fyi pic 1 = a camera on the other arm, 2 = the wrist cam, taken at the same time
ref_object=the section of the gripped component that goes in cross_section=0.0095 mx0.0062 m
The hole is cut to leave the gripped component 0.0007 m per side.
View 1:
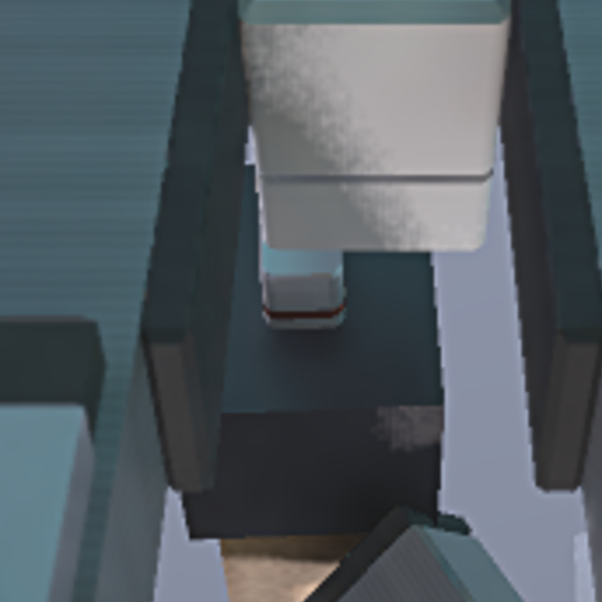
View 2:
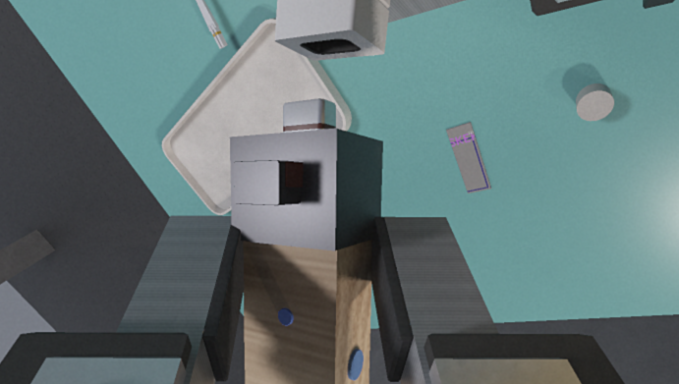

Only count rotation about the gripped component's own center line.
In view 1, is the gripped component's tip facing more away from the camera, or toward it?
Toward

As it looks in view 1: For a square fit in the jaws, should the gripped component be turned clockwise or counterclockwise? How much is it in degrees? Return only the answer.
Counterclockwise, 32°
